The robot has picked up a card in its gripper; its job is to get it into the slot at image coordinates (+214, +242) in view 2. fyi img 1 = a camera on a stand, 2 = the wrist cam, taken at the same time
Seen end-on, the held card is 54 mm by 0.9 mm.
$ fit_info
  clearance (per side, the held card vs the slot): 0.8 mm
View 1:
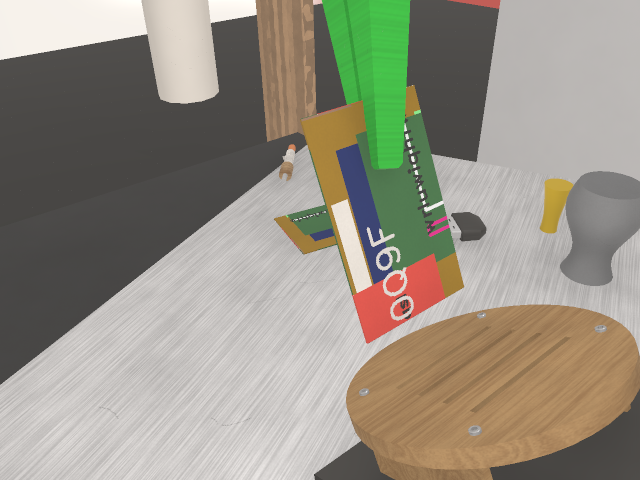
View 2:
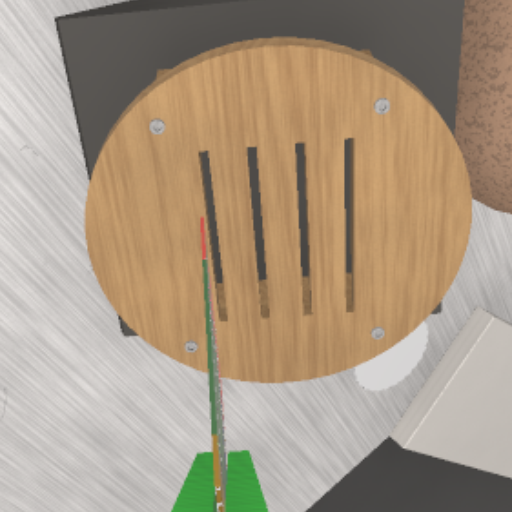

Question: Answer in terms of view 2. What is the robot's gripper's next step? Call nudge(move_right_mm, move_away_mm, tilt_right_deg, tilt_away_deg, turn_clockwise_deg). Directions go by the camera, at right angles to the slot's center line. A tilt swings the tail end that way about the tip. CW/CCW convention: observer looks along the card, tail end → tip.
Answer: nudge(0.2, -6.7, -3, 0, -1)
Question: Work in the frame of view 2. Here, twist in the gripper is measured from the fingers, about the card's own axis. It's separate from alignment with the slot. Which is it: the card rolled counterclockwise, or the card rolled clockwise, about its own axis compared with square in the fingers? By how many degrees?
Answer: 0°
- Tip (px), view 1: (418, 313)
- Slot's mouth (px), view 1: (446, 355)
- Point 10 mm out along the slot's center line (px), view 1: (439, 333)
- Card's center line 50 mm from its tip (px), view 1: (385, 194)
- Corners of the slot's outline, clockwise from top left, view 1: (395, 387), (487, 326), (491, 326), (399, 389)
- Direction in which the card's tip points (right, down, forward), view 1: [0.28, 0.93, 0.22]
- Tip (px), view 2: (211, 306)
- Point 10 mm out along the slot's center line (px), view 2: (213, 261)
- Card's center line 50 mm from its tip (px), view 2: (220, 442)
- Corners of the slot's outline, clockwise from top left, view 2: (198, 151), (208, 150), (228, 321), (219, 321)
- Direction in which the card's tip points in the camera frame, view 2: [-0.04, -0.56, 0.83]
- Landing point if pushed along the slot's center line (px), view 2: (212, 262)
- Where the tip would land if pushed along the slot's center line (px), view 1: (433, 362)
